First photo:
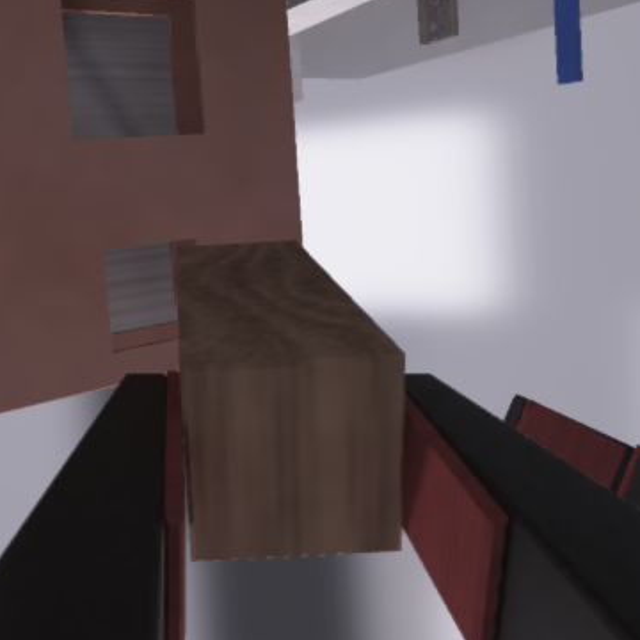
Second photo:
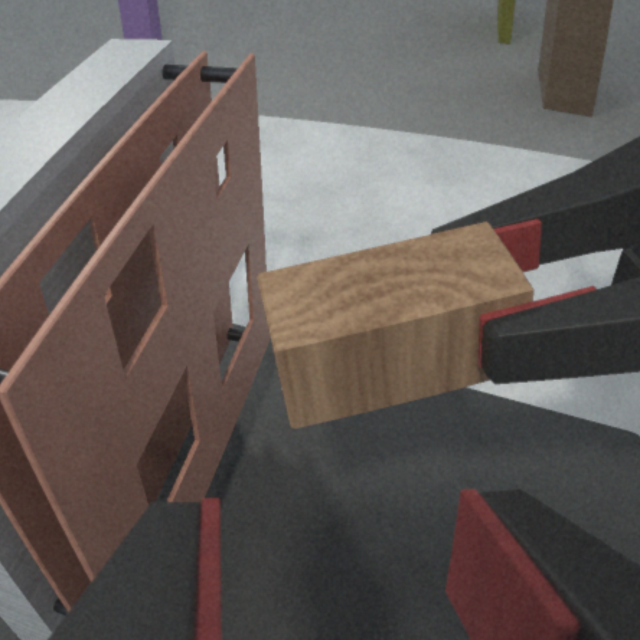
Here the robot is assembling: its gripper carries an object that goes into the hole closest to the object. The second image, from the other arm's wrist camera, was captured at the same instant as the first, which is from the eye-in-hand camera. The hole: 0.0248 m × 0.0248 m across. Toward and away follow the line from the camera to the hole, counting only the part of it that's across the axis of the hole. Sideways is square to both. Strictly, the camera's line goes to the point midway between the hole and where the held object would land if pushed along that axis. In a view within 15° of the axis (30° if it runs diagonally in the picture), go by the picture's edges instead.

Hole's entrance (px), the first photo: (155, 293)
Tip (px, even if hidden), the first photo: (238, 299)
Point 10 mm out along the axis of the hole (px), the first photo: (172, 300)
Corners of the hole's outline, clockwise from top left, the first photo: (103, 250), (196, 238), (203, 333), (112, 353)
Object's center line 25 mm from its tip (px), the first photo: (257, 355)
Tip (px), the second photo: (273, 351)
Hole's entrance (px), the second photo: (139, 301)
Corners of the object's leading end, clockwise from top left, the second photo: (256, 277), (274, 352), (290, 425), (273, 351)
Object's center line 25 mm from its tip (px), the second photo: (391, 324)
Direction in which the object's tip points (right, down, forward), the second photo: [-0.97, 0.22, 0.06]
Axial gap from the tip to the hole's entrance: 32 mm
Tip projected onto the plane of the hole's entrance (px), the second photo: (133, 324)
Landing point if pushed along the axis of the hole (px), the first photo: (171, 279)
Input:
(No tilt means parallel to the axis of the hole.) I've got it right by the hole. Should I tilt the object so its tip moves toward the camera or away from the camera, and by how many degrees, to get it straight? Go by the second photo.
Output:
Tip away from the camera, 12.8°
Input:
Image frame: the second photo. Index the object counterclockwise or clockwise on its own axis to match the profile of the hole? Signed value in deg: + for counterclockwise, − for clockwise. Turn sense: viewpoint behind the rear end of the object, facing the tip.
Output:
-0.3
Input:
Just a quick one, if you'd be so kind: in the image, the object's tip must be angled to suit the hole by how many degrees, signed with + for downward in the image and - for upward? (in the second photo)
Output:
-23.2°
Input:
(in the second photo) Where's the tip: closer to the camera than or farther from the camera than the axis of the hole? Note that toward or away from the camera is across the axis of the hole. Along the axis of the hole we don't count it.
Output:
Closer
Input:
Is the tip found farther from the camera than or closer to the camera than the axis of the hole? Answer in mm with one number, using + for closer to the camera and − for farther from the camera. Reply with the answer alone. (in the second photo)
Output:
1
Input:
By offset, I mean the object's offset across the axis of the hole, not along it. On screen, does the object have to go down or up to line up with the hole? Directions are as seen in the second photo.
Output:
Up
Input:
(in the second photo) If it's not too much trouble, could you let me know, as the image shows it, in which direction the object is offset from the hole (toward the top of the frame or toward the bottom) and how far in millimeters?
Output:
Toward the bottom of the frame, 5 mm
